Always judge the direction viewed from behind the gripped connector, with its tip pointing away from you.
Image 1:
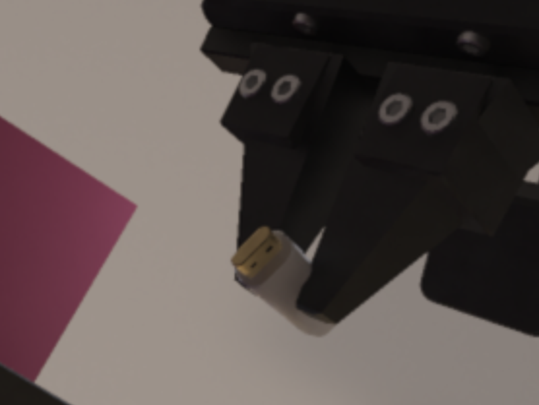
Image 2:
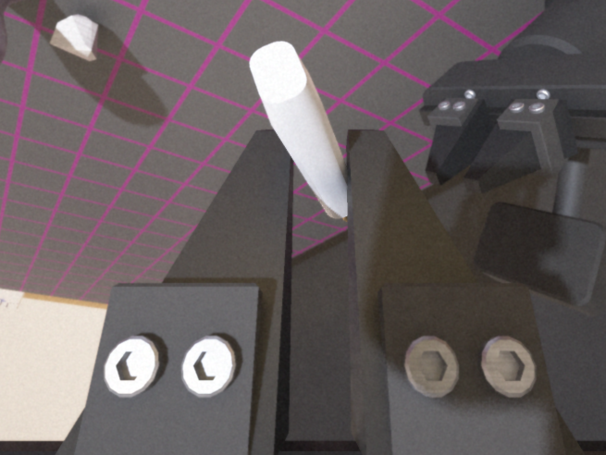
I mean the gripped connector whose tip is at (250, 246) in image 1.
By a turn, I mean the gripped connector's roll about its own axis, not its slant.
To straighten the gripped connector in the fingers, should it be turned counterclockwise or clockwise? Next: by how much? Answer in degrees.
20 degrees clockwise

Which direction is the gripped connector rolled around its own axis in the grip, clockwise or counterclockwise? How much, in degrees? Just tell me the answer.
20 degrees counterclockwise
